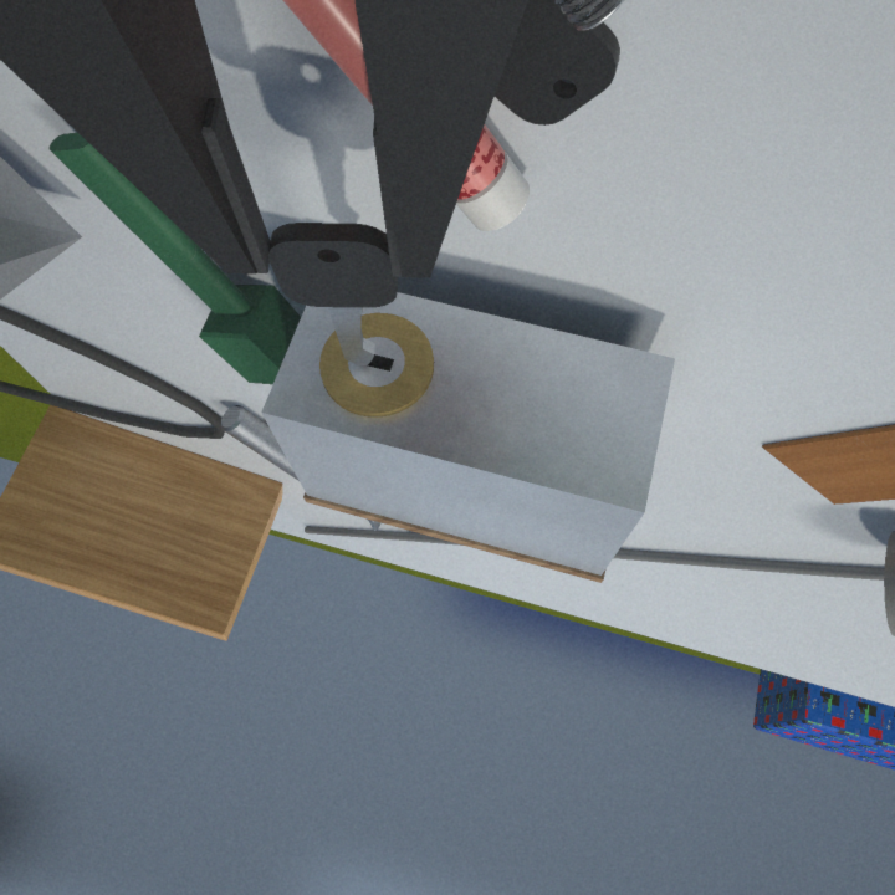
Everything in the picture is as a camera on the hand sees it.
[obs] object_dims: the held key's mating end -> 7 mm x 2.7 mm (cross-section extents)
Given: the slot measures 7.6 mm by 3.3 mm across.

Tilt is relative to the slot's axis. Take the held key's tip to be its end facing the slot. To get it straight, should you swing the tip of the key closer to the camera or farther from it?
closer
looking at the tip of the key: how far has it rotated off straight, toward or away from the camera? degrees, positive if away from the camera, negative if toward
+2°
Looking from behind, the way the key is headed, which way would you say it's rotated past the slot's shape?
Counterclockwise.
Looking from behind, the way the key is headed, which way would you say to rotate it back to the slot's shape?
Clockwise.
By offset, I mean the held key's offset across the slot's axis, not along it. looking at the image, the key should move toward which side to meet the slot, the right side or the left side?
the right side
